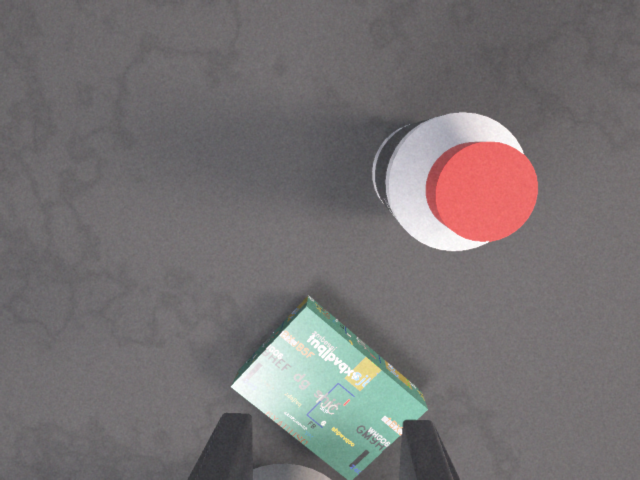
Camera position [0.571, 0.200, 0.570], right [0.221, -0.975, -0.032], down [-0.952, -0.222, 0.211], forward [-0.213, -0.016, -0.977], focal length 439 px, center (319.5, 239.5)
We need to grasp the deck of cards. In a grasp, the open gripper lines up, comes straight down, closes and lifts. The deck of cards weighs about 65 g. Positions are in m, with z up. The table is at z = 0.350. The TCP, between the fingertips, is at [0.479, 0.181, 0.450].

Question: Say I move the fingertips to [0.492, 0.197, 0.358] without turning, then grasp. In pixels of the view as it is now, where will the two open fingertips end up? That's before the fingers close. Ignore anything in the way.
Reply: [260, 299] and [350, 302]

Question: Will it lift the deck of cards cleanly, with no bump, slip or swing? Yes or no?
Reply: No

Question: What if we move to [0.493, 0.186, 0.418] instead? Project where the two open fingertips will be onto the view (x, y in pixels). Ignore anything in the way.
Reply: [261, 357] and [383, 361]

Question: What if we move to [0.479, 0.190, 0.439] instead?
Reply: [233, 421] and [370, 426]

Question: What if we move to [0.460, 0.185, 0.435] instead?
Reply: [239, 464] and [369, 470]
